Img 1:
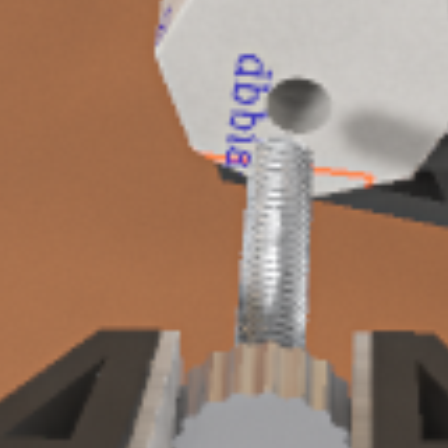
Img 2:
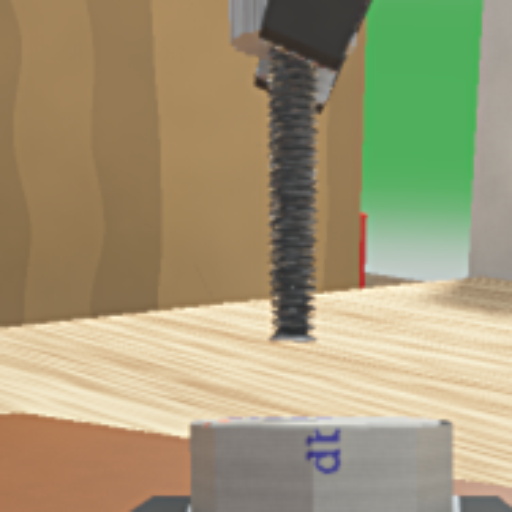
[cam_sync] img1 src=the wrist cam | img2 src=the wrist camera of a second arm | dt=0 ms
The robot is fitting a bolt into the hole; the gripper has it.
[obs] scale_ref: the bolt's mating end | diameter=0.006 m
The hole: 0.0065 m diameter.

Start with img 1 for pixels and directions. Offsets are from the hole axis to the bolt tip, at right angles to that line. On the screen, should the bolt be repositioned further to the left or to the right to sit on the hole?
It should be repositioned further to the right.
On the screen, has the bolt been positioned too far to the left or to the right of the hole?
It has been positioned too far to the left.
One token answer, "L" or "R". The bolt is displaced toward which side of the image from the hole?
L
